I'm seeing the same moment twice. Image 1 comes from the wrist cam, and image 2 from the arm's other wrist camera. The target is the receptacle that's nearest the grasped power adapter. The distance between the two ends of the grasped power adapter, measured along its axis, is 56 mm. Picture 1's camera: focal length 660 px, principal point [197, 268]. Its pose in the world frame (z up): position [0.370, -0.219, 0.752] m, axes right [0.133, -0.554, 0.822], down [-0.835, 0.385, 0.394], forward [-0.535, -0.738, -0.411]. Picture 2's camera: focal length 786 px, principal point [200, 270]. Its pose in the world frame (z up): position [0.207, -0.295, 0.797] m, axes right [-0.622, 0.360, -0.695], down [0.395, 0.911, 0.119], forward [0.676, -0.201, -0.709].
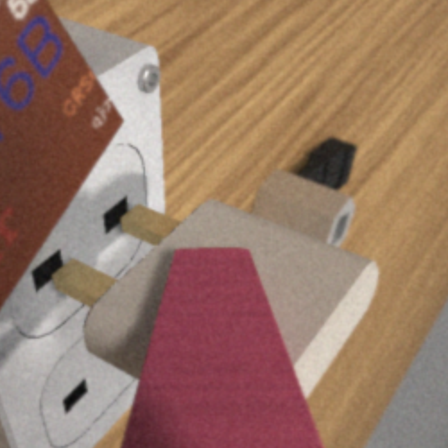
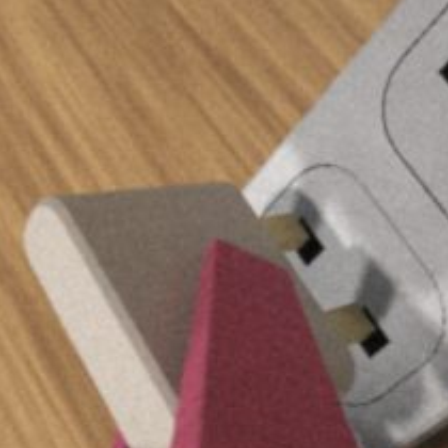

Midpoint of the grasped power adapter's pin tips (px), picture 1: [97, 243]
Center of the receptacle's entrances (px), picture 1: [83, 241]
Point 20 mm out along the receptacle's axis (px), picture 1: [157, 278]
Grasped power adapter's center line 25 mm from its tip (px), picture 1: [190, 286]
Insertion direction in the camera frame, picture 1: [-0.82, -0.39, 0.41]
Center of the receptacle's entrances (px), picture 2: [335, 285]
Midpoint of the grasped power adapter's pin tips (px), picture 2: [327, 274]
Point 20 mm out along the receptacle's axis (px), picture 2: [270, 300]
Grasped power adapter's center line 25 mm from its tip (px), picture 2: [239, 296]
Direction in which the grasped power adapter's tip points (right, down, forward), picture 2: [0.71, -0.14, 0.68]
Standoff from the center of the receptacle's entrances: 2 mm
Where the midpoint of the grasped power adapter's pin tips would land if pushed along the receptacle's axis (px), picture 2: [333, 273]
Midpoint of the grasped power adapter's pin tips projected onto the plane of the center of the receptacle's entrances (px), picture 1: [90, 240]
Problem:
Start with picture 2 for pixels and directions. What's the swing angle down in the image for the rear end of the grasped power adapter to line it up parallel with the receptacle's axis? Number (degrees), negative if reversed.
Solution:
-1
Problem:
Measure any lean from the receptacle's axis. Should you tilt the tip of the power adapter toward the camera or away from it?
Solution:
away
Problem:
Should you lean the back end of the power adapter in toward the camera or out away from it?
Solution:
toward
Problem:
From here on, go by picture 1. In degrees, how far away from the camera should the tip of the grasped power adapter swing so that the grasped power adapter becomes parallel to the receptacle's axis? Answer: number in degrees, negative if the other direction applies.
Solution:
-2
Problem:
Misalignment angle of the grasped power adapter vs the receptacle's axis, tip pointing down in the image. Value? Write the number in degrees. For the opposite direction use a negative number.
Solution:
1
